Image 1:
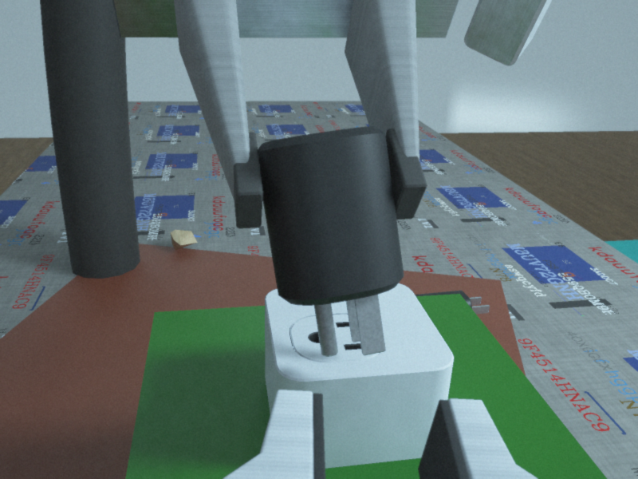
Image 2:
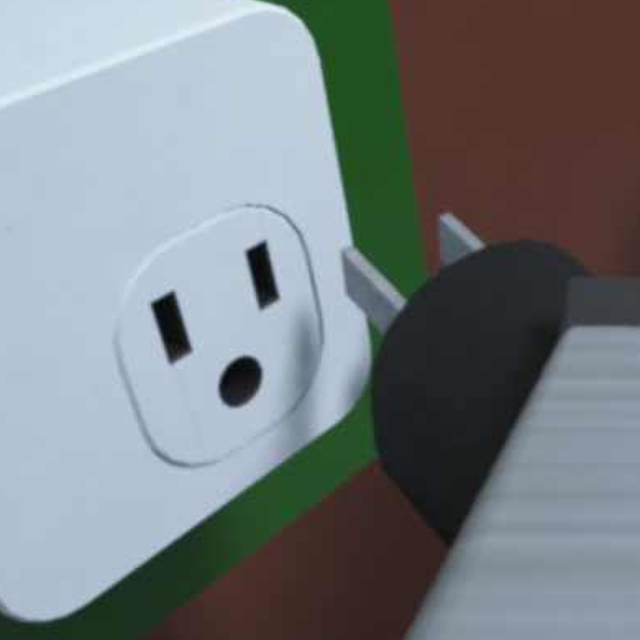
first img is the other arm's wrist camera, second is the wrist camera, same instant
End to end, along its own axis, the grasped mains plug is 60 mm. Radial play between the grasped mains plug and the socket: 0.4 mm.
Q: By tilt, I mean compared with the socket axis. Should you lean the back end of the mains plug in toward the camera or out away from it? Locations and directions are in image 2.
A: away
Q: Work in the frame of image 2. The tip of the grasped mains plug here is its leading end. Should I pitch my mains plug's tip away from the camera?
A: No.
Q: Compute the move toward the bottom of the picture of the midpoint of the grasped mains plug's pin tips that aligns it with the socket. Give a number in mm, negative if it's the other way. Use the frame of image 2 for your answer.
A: 13.4
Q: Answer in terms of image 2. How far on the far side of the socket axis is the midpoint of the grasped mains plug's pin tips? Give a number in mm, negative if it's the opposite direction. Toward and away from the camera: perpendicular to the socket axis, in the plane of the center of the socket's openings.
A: 13.8
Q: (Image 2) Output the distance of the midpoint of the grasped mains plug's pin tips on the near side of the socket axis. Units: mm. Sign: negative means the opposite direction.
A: -13.8
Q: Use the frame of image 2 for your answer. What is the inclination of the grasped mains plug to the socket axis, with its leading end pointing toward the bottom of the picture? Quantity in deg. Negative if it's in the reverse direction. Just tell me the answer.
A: -18
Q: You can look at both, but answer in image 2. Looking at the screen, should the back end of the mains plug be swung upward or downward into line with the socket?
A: upward
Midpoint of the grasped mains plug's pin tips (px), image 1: (350, 350)
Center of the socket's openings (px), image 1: (336, 336)
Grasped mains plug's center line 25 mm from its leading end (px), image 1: (337, 262)
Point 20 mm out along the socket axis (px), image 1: (339, 279)
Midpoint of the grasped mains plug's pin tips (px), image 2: (399, 286)
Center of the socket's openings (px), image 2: (229, 339)
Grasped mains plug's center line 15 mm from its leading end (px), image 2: (466, 354)
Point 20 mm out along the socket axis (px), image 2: (361, 398)
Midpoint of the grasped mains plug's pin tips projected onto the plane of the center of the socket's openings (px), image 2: (350, 267)
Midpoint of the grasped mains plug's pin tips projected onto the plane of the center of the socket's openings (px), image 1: (349, 373)
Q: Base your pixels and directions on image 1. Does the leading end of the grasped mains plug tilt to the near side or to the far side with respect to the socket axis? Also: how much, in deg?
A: 16 degrees to the near side
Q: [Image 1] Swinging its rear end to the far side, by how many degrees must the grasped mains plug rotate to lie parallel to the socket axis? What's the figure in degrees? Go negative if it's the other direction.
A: -16
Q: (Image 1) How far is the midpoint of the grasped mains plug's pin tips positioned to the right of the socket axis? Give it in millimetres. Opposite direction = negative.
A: 4.4
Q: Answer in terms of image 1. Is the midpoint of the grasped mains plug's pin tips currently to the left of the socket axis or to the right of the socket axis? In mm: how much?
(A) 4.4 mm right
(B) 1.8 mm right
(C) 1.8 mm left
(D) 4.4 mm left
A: A
